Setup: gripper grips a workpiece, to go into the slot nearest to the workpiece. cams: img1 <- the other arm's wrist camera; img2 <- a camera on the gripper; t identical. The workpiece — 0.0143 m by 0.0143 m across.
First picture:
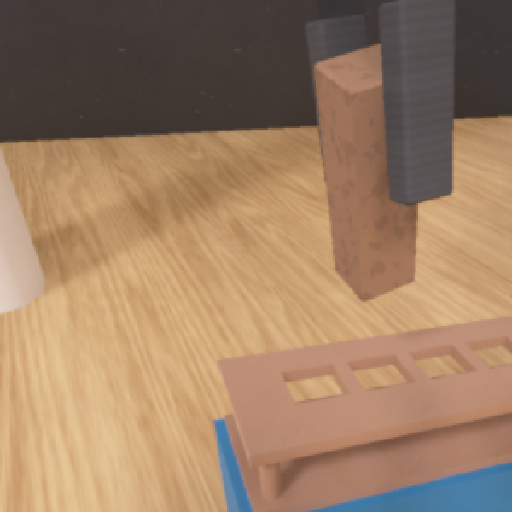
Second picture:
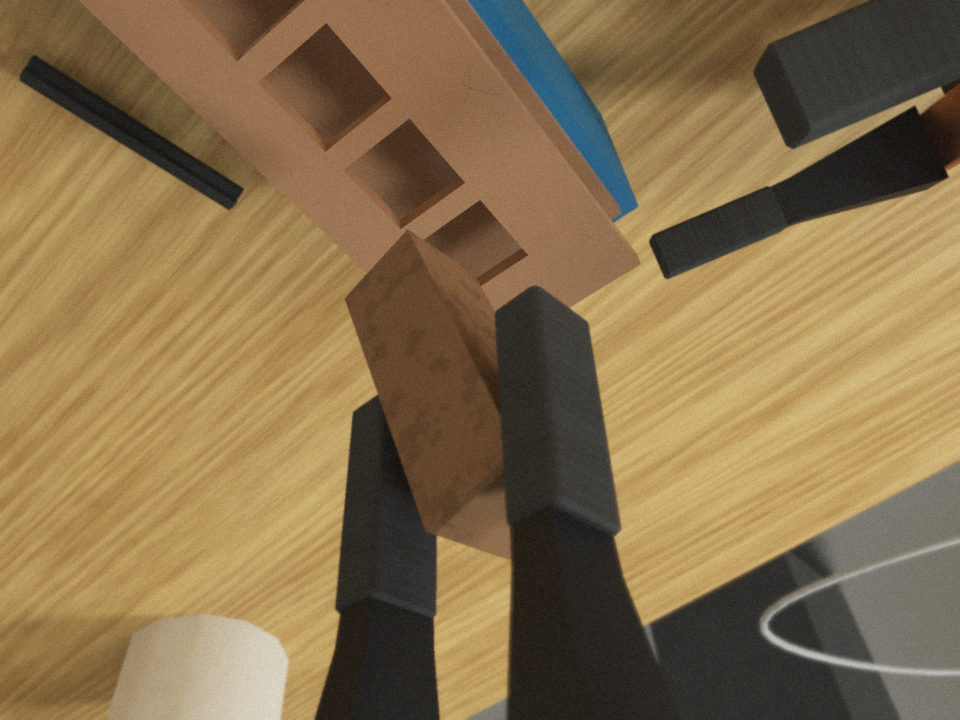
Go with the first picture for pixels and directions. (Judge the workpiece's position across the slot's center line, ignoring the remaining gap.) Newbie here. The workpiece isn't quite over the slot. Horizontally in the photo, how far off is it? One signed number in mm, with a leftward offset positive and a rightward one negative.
+4.1 mm
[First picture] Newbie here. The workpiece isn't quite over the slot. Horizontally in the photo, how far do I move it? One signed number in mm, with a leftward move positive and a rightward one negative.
-4.1 mm
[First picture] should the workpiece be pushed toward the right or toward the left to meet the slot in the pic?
toward the right
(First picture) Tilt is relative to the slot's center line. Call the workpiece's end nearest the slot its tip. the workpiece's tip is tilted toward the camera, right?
no
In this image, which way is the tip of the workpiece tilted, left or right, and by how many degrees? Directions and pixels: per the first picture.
Right, 5.1 degrees
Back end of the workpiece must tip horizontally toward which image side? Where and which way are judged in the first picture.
Right
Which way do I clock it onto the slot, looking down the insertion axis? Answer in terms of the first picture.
Clockwise
